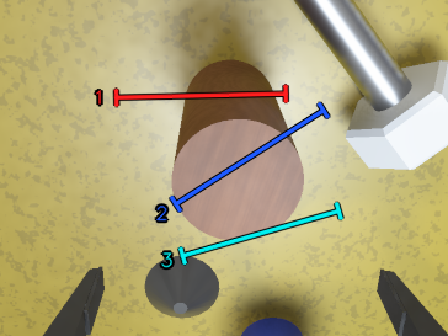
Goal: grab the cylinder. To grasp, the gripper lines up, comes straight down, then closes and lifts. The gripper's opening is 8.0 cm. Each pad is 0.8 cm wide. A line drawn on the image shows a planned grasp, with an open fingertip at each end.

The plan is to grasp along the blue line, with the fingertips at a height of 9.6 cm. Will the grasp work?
Yes
